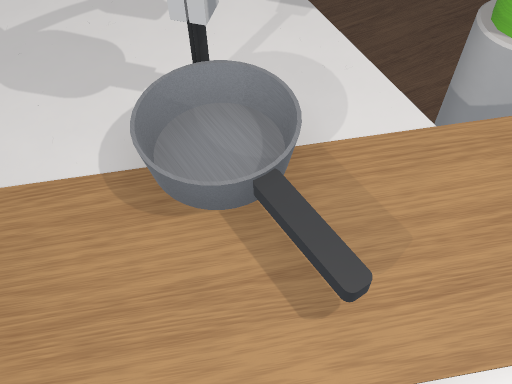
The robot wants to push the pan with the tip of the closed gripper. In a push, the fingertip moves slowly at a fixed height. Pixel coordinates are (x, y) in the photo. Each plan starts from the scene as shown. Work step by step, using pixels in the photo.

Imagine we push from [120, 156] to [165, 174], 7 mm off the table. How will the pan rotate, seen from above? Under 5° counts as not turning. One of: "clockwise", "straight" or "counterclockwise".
Center of mass: [224, 146]
Looking along the push, its line passes 40 mm right of the center of mass.
Pushing on the right turns it counterclockwise.
Answer: counterclockwise

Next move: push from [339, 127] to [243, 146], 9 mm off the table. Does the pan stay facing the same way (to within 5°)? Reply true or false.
Center of mass: [224, 146]
Looking along the push, its line passes 1 mm right of the center of mass.
That leaves almost no lever to turn it.
Answer: true

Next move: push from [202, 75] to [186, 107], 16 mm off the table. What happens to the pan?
Center of mass: [224, 146]
Looking along the push, its line passes 44 mm right of the center of mass.
Pushing on the right turns it counterclockwise.
Answer: It slides, and turns counterclockwise by about 15° (seen from above).

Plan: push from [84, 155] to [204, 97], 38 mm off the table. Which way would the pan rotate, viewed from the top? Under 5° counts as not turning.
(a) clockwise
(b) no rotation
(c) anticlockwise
Center of mass: [224, 146]
Looking along the push, its line passes 36 mm left of the center of mass.
Pushing on the left turns it clockwise.
Answer: a

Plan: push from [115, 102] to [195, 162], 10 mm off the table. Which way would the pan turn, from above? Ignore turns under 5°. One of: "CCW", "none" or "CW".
Center of mass: [224, 146]
Looking along the push, its line passes 25 mm right of the center of mass.
Pushing on the right turns it counterclockwise.
Answer: CCW
